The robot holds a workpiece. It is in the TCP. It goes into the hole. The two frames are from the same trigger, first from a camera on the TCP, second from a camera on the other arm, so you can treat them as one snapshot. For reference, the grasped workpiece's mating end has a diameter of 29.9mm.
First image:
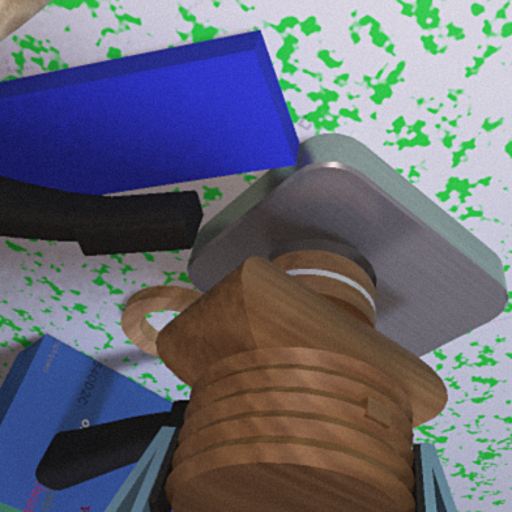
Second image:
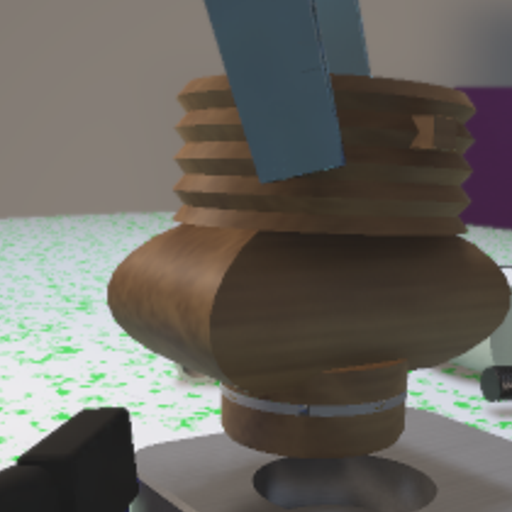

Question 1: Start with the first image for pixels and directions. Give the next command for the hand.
Move the workpiece 0.0059 m away from the camera. Then guide it straight in.
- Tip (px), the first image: (315,290)
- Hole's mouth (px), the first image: (318,280)
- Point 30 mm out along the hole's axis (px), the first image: (306,380)
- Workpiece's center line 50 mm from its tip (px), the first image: (291,495)
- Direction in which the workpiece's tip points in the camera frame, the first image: [0.06, -0.65, 0.76]
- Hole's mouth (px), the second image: (345,482)
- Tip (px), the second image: (312,429)
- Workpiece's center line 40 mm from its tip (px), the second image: (322,180)
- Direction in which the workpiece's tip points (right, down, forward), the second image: [-0.05, 0.96, 0.26]
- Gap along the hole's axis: 0.0086 m
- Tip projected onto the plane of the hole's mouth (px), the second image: (309,478)
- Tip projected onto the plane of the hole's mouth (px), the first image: (318,264)

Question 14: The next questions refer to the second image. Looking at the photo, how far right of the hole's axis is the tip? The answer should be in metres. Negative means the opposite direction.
-0.0058

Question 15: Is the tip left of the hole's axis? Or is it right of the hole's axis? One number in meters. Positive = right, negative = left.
-0.0058
